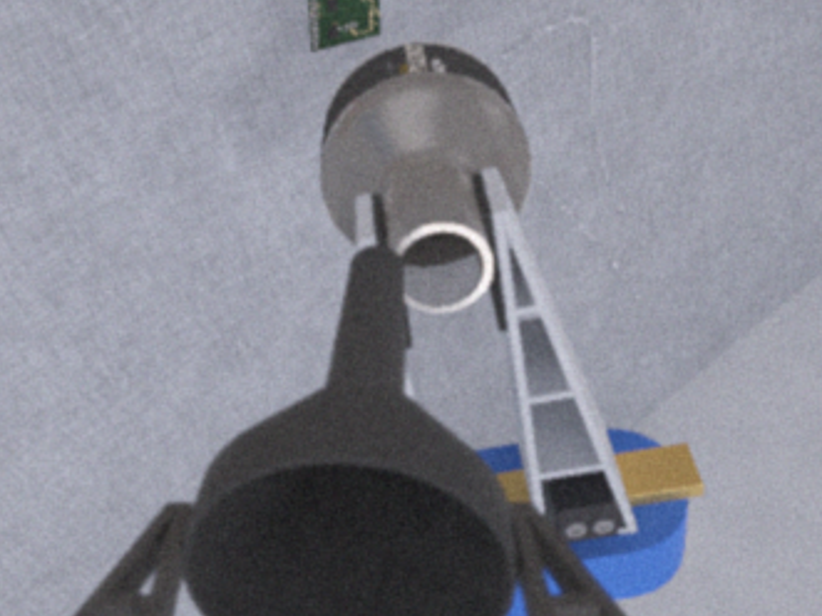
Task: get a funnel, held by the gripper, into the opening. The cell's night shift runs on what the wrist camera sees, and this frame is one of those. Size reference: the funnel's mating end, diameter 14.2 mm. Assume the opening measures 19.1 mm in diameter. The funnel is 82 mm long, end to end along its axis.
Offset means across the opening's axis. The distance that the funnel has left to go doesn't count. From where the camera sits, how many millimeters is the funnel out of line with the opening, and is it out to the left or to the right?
13 mm, to the left
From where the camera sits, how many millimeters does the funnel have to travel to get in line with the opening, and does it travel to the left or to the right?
13 mm, to the right
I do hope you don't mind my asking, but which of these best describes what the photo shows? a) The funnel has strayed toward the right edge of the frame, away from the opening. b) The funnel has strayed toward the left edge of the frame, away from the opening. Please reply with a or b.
b
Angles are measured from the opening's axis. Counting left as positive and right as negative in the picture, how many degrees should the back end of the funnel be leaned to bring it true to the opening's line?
-4.2°
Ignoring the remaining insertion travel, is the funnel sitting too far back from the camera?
No.
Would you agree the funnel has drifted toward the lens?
Yes
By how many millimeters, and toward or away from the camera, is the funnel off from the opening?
5 mm toward the camera.
